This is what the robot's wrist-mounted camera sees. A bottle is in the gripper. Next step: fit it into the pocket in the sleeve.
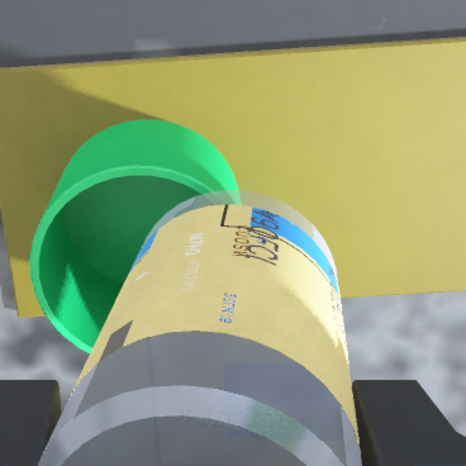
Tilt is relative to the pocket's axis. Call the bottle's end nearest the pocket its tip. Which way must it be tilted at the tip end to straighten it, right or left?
left
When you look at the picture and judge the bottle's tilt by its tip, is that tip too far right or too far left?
The tip is too far right.
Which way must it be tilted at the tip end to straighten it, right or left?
left
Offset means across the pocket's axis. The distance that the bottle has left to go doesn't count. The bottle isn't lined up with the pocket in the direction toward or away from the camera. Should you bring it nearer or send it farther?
Nearer
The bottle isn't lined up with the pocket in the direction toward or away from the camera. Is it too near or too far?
Too far
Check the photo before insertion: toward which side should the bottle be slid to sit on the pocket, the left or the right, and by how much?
The left, 17.4 mm
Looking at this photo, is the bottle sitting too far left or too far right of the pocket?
It's sitting too far right.
